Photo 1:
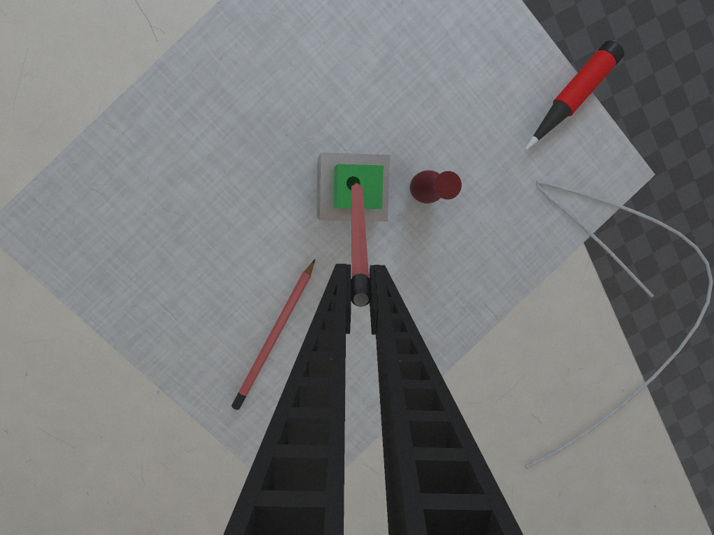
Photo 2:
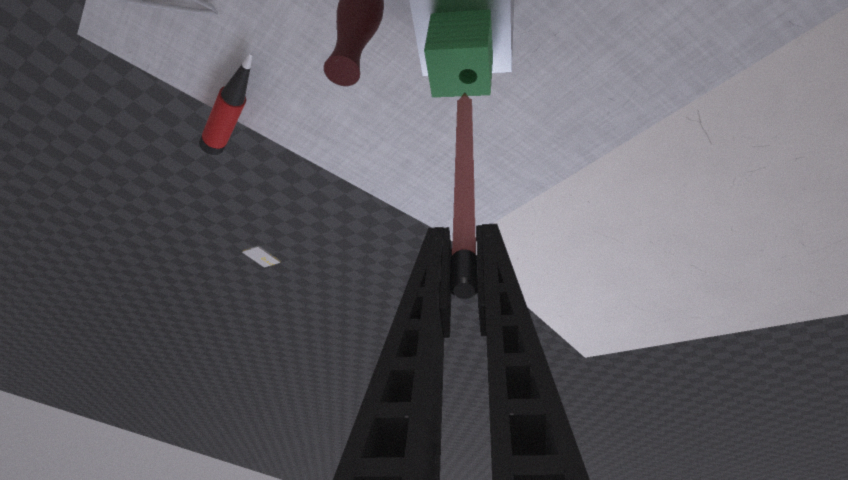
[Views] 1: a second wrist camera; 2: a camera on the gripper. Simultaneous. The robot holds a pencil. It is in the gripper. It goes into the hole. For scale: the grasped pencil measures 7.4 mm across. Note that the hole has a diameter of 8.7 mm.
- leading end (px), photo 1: (356, 182)
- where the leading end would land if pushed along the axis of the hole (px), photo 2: (466, 76)
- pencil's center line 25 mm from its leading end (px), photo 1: (357, 196)
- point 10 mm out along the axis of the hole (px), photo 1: (355, 182)
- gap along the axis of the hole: 12 mm
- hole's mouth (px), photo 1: (353, 183)
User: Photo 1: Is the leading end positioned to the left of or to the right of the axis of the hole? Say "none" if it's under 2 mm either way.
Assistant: none
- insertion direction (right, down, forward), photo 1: [-0.12, -0.14, 0.98]
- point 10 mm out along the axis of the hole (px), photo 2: (466, 90)
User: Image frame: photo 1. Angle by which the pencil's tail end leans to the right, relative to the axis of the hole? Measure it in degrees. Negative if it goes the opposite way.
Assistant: -6
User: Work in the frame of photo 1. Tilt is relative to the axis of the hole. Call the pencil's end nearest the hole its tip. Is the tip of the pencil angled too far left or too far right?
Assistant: Too far right
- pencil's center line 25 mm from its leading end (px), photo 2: (464, 115)
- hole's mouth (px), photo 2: (468, 76)
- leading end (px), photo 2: (464, 93)
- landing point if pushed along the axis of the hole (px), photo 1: (354, 183)
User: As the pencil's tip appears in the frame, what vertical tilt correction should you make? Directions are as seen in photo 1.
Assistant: Tip tilted down
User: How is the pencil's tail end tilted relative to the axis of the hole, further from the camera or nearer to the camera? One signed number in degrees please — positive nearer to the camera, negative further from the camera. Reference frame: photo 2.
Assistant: +20
